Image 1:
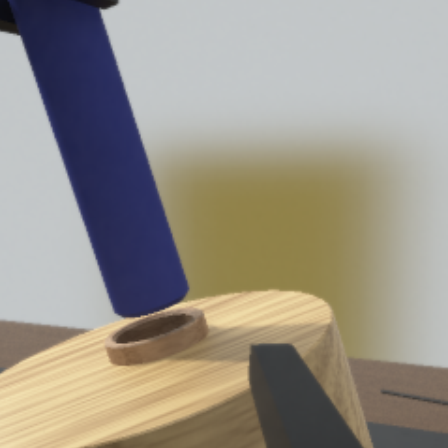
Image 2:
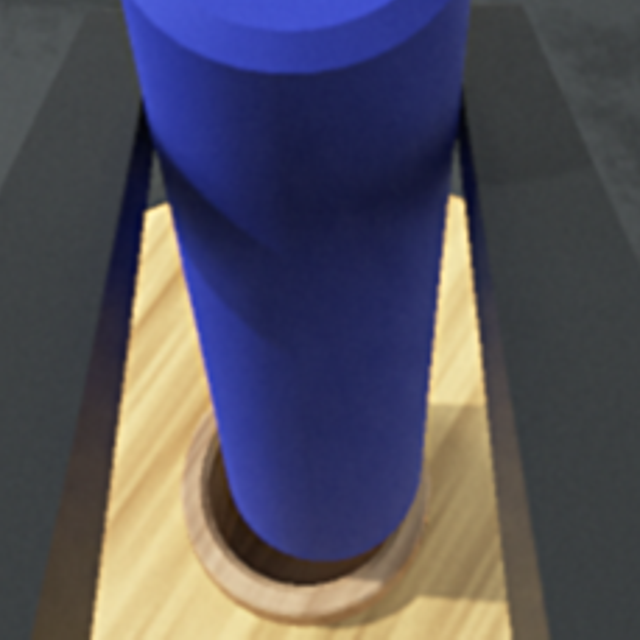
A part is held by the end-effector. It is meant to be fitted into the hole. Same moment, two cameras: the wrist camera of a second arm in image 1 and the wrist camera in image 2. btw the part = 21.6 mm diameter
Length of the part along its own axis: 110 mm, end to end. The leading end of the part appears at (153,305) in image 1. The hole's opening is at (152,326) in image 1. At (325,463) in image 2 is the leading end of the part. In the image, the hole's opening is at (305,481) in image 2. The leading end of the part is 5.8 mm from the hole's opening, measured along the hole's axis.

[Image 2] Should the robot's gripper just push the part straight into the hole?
No. Move the part 2.4 mm left. Then push it straight in.
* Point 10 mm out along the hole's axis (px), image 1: (141,292)
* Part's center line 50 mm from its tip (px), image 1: (95,130)
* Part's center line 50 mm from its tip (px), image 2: (315,293)
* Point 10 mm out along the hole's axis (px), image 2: (302,455)
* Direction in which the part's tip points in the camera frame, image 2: [0.01, 0.58, 0.81]
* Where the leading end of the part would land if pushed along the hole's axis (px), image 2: (326,478)
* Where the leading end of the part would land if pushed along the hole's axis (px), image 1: (159,325)
